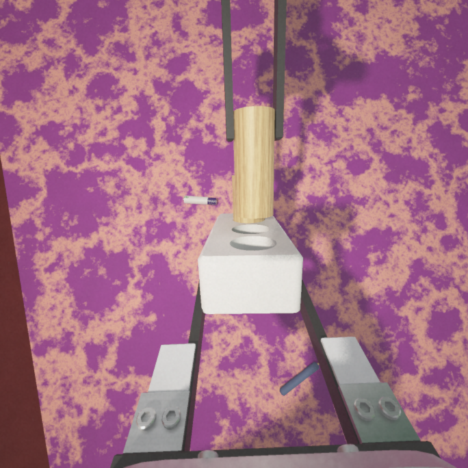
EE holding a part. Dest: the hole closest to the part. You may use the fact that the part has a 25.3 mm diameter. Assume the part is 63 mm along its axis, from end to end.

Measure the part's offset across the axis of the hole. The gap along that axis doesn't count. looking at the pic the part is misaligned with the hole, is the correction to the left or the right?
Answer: to the left
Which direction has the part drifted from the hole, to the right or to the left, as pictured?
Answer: It has drifted to the right.
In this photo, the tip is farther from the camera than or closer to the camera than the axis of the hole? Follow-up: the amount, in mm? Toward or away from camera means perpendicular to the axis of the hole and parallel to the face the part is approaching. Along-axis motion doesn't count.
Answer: Unclear from this view: somewhere between 1.0 mm farther and 12.0 mm farther. A closer look or another angle would help.
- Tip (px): (254, 214)
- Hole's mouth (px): (250, 228)
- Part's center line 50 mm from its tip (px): (253, 135)
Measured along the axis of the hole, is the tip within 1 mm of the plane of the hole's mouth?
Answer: No
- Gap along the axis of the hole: 9.2 mm
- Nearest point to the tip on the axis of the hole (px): (250, 215)
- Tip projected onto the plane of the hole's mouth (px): (254, 227)
